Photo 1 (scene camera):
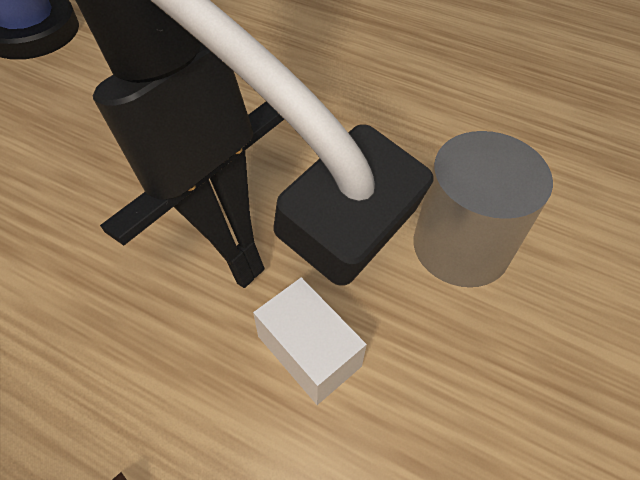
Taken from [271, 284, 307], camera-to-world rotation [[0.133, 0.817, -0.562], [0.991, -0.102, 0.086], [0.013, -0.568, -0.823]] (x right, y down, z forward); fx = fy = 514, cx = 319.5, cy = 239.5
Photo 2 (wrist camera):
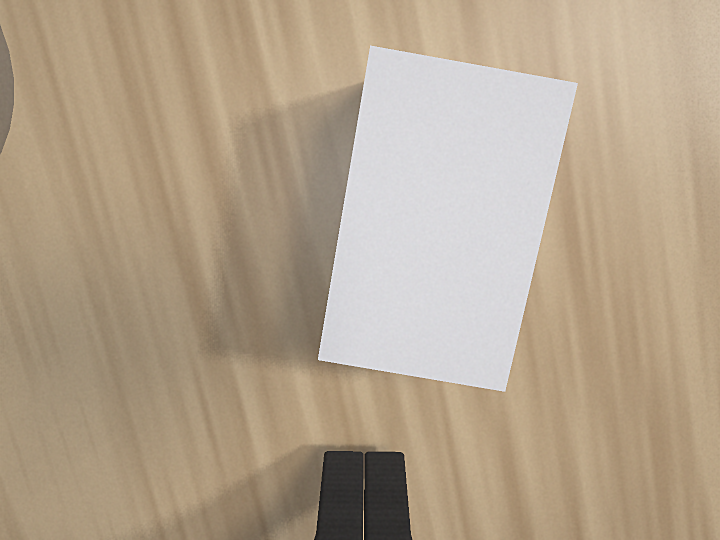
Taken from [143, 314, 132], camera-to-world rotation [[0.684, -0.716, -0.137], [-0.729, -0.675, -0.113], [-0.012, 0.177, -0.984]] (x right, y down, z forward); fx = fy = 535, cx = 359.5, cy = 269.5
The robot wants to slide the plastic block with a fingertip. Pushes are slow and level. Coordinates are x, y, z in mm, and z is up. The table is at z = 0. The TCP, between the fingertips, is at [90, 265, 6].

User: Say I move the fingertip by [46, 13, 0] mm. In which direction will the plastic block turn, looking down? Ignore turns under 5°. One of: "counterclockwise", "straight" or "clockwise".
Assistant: counterclockwise

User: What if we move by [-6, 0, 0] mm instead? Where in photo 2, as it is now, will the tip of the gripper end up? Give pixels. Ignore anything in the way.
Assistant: [347, 479]
